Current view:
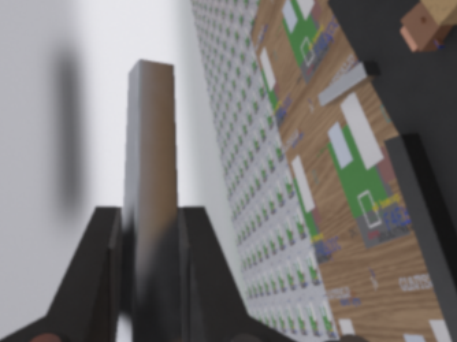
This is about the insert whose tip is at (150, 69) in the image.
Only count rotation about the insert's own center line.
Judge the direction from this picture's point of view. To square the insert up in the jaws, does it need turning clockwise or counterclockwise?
Counterclockwise
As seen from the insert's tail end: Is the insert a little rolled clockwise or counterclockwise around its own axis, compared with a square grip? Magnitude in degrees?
21 degrees clockwise
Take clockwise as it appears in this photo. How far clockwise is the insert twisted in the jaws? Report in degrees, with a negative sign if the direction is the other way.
+21
